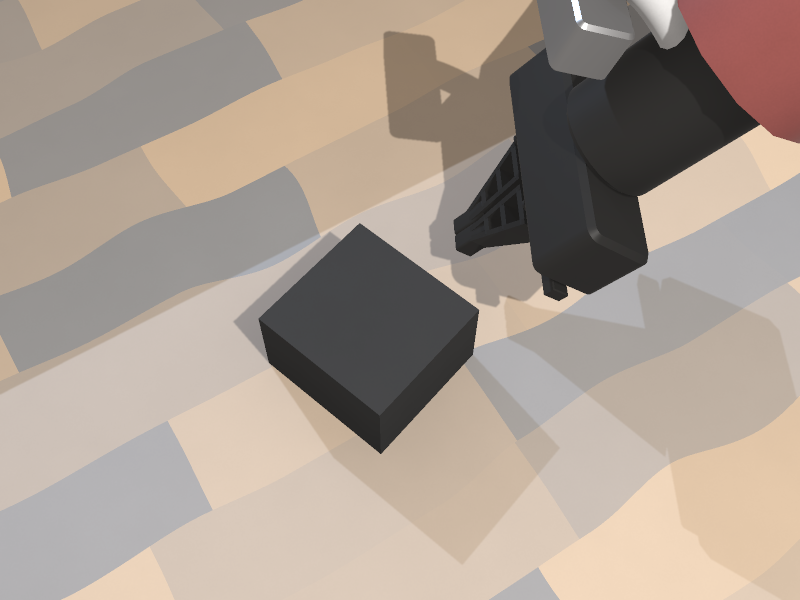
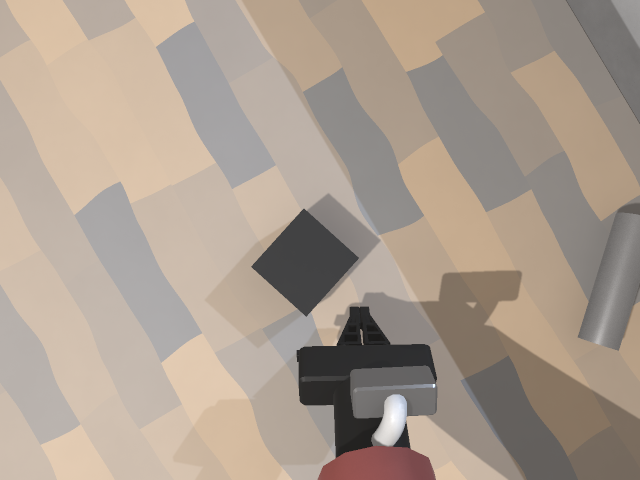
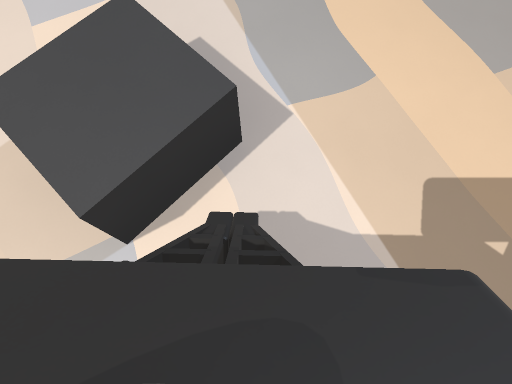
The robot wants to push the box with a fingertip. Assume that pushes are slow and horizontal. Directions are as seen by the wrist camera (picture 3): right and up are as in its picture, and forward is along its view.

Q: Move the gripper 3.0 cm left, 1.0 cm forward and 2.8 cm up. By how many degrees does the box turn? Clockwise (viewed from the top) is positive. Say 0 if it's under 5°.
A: 0

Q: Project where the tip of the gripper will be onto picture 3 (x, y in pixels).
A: [156, 148]
